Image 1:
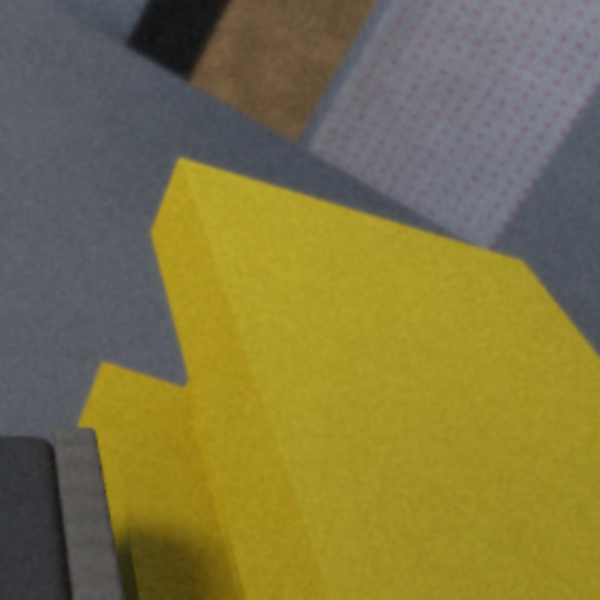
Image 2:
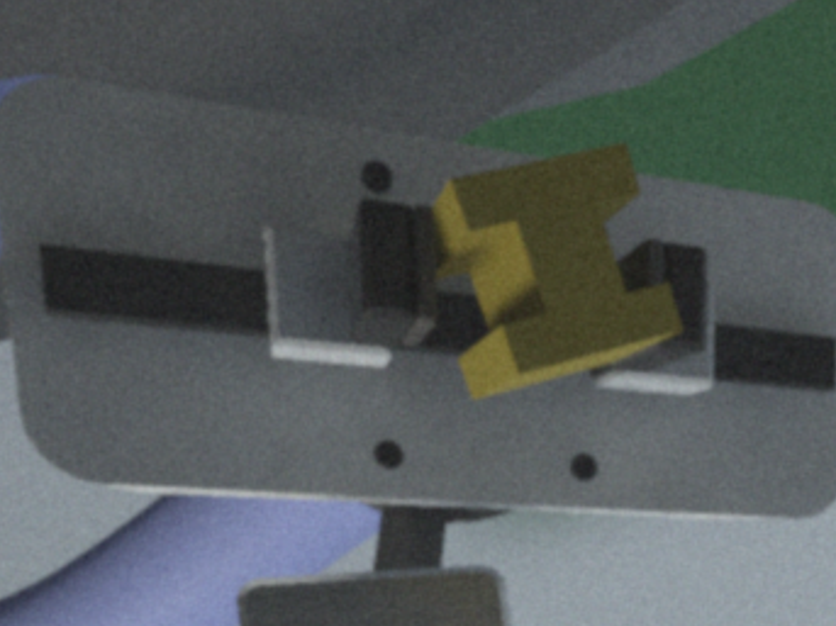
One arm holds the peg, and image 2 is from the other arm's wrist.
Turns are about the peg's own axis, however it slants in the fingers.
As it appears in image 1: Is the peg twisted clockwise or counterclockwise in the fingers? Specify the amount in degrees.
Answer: 20° clockwise
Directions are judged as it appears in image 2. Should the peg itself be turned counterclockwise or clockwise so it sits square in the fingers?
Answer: clockwise
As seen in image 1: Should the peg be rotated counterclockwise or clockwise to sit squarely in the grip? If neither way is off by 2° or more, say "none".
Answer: counterclockwise
